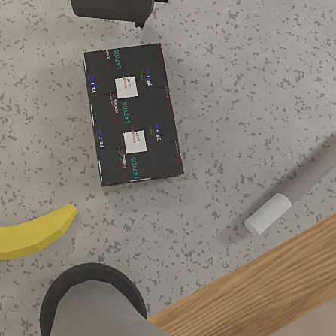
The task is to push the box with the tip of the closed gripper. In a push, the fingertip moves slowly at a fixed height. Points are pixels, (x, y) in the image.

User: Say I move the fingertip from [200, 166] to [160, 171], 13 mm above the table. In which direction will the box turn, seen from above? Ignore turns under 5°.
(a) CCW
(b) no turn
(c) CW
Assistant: c
